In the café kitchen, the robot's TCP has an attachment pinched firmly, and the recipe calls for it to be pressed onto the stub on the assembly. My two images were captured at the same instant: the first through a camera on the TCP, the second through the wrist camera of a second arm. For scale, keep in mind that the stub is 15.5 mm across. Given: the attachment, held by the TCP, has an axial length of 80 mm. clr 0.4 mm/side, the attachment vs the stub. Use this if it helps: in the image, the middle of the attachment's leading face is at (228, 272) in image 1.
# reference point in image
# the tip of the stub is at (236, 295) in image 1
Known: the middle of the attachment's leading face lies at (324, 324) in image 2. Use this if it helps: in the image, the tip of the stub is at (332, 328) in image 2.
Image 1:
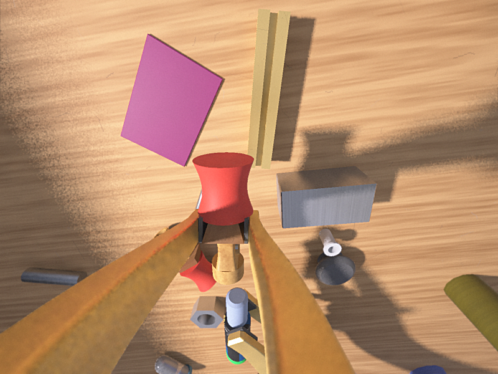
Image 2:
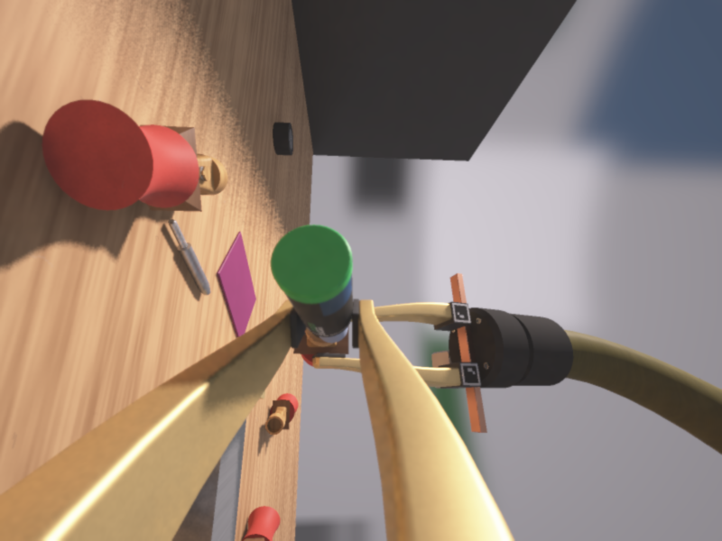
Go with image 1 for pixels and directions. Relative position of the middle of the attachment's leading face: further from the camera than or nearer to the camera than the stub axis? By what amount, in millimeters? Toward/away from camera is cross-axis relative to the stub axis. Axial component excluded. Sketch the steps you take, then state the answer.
Image 1: leading end at (228, 272), stub at (236, 295)
Image 2: leading end at (324, 324), stub at (332, 328)
Let g be the gap along the axis, d the offset away from image 1's camera, and s the offset to the right in image 1
s ≈ -5.2 mm
In image 1 it looks 14.4 mm out along the axis: 0.54 g + 0.84 d + 0.02 s = 14.4
In image 2 it looks -3.9 mm across the axis (right is positive): -0.91 d - 0.42 s = -3.9
Solving: g = 16.5 mm, d = 6.7 mm
=> Further, 6.7 mm
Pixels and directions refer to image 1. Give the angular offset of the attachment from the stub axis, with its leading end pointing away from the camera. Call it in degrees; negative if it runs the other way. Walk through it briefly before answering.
Leading end at (228, 272)
50 mm back along its center line: (225, 207)
If it were straight, that would be at (225, 214)
The difference has a component of 6.8 px further from the camera
At about 1.03 px/mm, that's 6.8 / 1.03 = 6.6 mm
Its rear end leans asin(6.6 / 50) = 8° that way, so its leading end points nearer to the camera
=> -8
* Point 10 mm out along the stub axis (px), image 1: (236, 286)
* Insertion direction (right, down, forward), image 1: [-0.02, 0.87, 0.50]
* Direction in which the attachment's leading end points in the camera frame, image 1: [0.00, 0.92, 0.38]
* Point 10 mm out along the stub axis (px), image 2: (333, 332)
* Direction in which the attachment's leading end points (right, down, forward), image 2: [0.15, -0.39, -0.91]
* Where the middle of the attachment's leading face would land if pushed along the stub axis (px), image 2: (321, 316)
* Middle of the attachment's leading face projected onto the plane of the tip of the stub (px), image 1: (229, 287)
